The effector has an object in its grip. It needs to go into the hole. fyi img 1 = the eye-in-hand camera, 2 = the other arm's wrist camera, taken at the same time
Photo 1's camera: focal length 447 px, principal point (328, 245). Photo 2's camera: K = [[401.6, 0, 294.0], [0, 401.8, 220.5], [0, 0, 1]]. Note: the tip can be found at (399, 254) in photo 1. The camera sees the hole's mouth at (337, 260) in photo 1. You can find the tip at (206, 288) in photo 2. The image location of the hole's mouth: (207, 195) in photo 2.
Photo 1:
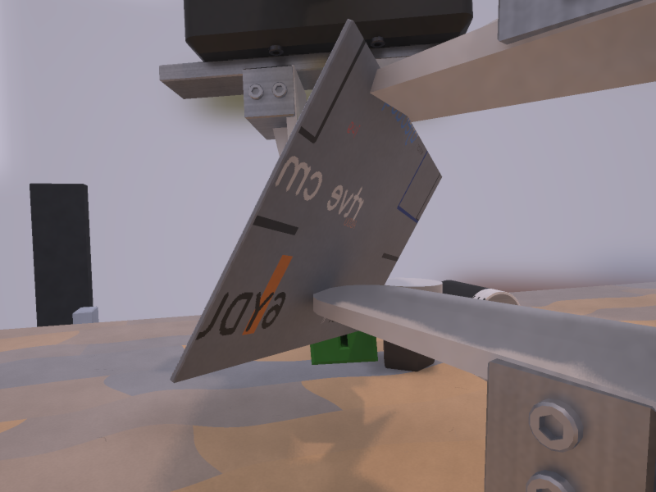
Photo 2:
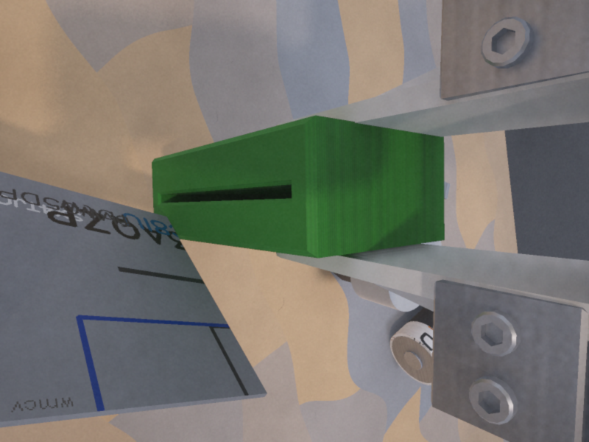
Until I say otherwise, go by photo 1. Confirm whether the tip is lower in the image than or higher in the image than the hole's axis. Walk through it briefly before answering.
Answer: Tip at (399, 254), hole at (337, 260)
Gap along the axis ≈ 1.2 mm
Pushed straight in, it lands at (398, 254)
Its miss has a component of 6.7 px up in the image
Scale that way ≈ 3.17 px/mm
Offset = 6.7 / 3.17 = 2.1 mm
Answer: Higher
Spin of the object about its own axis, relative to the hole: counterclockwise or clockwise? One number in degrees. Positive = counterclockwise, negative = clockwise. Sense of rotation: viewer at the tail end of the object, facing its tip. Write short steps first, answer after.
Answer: Across its tip, its midline runs from (361, 325) to (438, 180)
Matched to the hole, that would run from (405, 338) to (393, 174)
So it's rolled about 33° clockwise
Answer: -33
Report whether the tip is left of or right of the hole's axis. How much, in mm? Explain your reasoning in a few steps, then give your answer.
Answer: Tip at (399, 254), hole at (337, 260)
Gap along the axis ≈ 1.2 mm
Pushed straight in, it lands at (398, 254)
Its miss has a component of 61.5 px right
Scale that way ≈ 3.18 px/mm
Offset = 61.5 / 3.18 = 19.3 mm
Answer: Right, 19.3 mm
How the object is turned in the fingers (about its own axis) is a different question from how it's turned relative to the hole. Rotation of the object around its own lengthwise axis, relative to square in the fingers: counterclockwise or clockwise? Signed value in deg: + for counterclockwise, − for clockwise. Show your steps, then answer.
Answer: Across its tip, its midline runs from (361, 325) to (438, 180)
Square in the fingers, that would run from (395, 337) to (403, 173)
So it's rolled about 26° clockwise
Answer: -26
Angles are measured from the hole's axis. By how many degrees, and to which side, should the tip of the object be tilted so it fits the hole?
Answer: 17° to the left
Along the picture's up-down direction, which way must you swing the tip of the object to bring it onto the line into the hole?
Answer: Upward
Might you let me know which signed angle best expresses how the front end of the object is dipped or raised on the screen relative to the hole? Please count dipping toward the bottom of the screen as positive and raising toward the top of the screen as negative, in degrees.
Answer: +6°
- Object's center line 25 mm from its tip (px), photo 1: (377, 247)
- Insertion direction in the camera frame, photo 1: [0.08, -0.02, 1.00]
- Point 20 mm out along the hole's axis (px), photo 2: (106, 196)
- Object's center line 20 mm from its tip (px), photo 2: (113, 275)
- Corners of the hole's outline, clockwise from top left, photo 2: (158, 194), (288, 184), (288, 198), (159, 203)
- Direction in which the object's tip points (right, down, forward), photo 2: [0.66, 0.23, 0.72]
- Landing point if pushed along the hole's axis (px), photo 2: (211, 287)
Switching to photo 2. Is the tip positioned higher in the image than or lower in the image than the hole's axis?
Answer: Lower
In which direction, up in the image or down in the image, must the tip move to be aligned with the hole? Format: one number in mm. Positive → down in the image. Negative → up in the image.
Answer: -19.4
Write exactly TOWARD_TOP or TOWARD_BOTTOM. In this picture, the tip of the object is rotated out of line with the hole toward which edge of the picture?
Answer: TOWARD_BOTTOM
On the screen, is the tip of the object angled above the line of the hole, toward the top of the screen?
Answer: No
